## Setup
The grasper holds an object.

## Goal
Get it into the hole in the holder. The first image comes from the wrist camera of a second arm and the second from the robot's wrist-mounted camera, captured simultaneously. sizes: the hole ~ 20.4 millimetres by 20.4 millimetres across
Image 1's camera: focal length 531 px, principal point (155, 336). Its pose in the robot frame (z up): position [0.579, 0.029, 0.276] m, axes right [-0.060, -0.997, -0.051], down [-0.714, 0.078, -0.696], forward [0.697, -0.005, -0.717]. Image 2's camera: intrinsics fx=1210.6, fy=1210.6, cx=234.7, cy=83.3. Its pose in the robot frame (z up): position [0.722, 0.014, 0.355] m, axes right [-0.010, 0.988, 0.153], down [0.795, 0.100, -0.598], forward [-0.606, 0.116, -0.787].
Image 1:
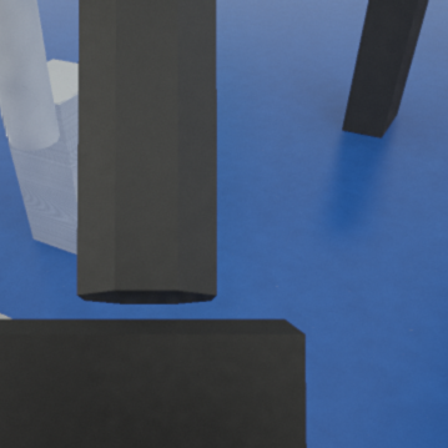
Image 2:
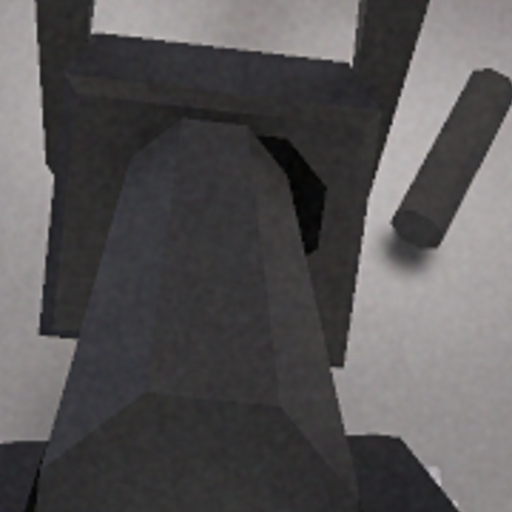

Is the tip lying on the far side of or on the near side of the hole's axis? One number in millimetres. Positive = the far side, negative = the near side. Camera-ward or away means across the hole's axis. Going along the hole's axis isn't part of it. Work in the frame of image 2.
-3

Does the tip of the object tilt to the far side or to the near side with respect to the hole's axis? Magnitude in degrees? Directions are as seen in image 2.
far side, 0.1°
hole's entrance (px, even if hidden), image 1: (110, 324)
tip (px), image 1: (147, 298)
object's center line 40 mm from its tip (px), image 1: (148, 39)
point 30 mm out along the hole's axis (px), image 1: (111, 133)
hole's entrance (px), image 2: (246, 209)
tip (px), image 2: (205, 197)
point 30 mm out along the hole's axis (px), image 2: (253, 287)
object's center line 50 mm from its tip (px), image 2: (200, 351)
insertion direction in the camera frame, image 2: [-0.02, -0.18, 0.98]
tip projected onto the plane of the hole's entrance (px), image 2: (205, 189)
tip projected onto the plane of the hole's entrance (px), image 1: (147, 323)
